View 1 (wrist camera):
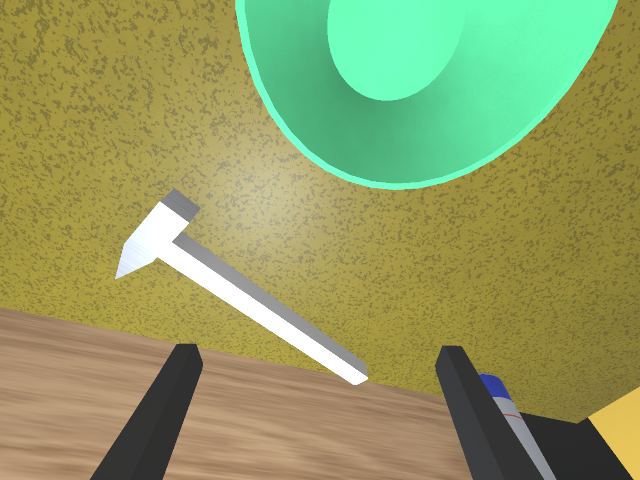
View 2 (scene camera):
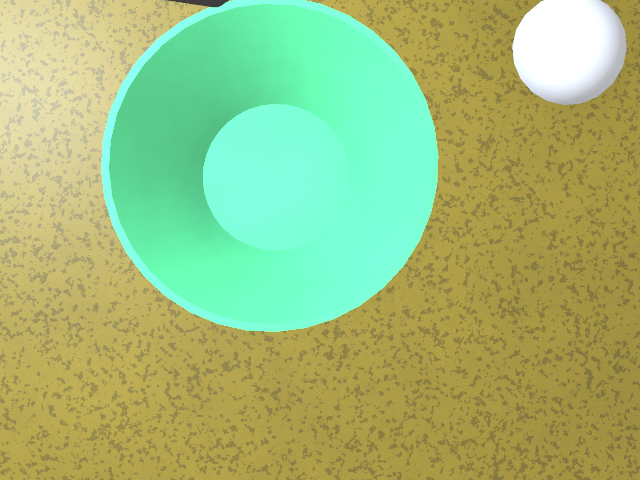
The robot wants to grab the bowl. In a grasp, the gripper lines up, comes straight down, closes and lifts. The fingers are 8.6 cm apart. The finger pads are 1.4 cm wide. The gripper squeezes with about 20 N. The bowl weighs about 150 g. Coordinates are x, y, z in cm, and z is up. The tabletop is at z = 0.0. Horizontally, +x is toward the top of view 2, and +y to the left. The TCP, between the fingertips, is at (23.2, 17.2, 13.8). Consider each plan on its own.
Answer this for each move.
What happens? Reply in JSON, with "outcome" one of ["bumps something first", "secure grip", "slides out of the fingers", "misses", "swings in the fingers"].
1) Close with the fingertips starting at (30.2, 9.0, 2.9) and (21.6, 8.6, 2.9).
{"outcome": "swings in the fingers"}
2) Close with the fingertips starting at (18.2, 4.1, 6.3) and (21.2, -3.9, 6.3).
{"outcome": "misses"}
